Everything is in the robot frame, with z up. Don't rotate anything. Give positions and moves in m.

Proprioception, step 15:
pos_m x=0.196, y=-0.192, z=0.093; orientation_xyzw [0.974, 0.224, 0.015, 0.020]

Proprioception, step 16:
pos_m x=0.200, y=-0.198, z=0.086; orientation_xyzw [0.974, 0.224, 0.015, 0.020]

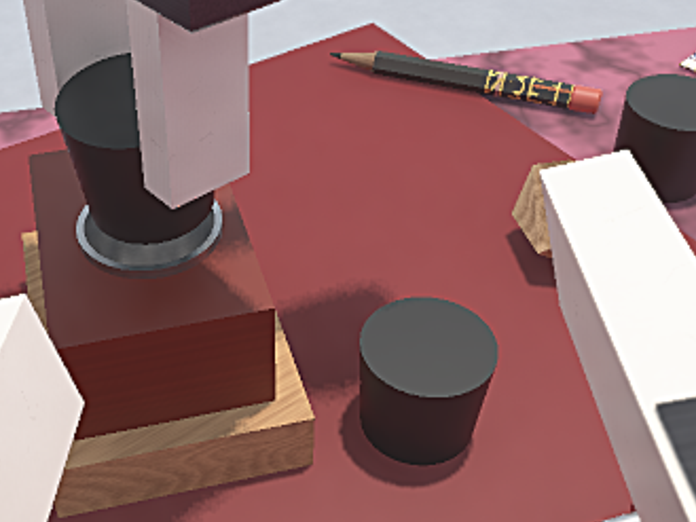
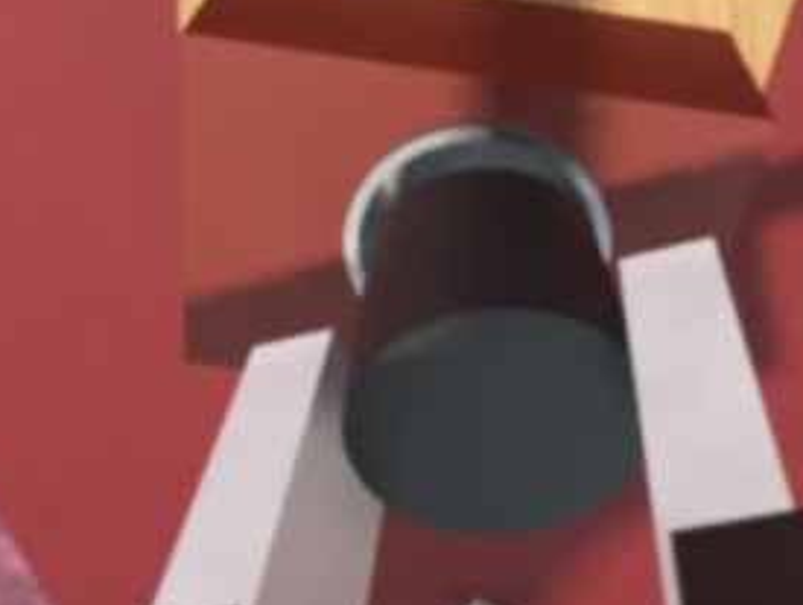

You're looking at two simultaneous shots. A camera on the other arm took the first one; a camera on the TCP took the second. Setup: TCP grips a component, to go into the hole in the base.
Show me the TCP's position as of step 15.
x=0.196, y=-0.192, z=0.093
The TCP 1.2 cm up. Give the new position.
x=0.200, y=-0.198, z=0.098
